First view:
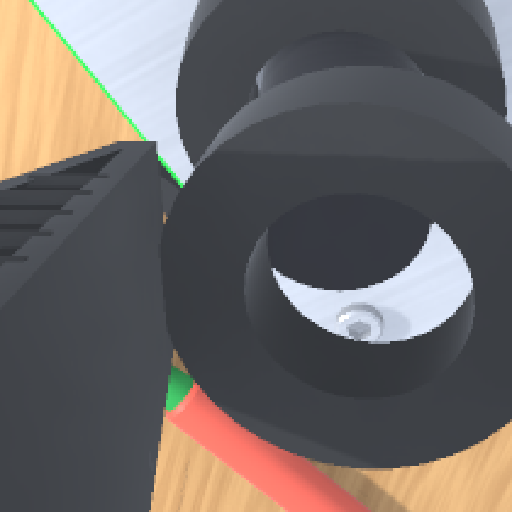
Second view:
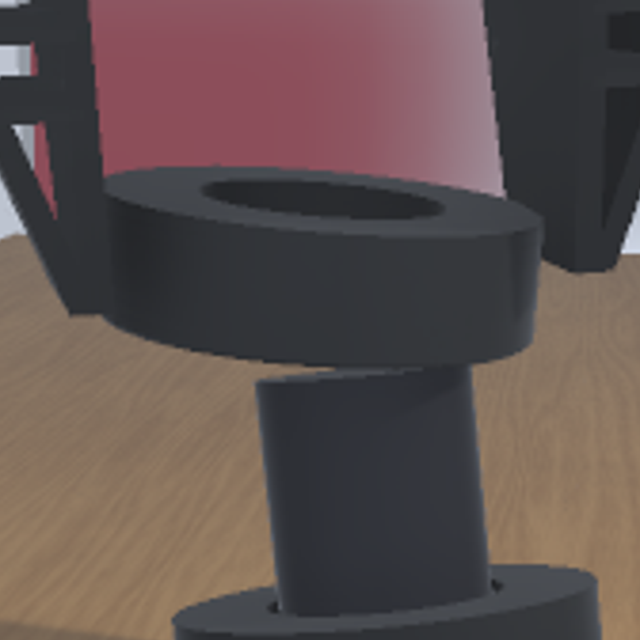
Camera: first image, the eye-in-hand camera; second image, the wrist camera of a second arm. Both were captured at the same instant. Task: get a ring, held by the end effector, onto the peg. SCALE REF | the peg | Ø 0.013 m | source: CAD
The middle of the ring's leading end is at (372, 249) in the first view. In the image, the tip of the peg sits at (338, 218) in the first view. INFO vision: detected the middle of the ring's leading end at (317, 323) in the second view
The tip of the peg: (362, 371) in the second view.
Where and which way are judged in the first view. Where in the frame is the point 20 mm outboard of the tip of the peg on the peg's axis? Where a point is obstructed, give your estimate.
(332, 422)
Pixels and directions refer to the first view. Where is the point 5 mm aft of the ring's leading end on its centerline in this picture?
(363, 282)
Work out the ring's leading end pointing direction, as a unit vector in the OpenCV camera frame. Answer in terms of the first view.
[0.12, -0.48, 0.87]
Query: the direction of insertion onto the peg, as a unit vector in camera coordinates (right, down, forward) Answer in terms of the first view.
[0.00, -0.65, 0.76]
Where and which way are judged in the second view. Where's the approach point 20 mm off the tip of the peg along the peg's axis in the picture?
(328, 30)
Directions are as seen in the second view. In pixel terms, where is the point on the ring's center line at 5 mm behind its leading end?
(321, 240)
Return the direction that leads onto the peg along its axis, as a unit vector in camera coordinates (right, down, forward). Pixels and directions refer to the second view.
[0.08, 0.98, 0.18]
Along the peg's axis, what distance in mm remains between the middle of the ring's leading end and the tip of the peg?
3 mm
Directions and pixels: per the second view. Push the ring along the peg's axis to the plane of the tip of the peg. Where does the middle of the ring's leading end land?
(322, 375)
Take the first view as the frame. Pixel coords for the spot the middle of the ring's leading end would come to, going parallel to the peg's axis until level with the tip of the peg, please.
(372, 222)
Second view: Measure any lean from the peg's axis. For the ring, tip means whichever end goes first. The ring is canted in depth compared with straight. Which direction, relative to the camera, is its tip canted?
Away from the camera
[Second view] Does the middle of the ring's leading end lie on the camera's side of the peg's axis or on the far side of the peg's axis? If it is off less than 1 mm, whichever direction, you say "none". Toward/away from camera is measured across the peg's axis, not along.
none
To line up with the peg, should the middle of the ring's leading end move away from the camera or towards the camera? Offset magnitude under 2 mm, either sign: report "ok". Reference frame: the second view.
ok
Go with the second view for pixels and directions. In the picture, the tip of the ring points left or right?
left
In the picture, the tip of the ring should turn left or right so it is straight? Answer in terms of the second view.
right
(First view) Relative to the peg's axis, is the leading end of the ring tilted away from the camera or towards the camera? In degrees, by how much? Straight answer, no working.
Away, 11°
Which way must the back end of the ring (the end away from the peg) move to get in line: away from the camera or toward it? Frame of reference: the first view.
Away from the camera
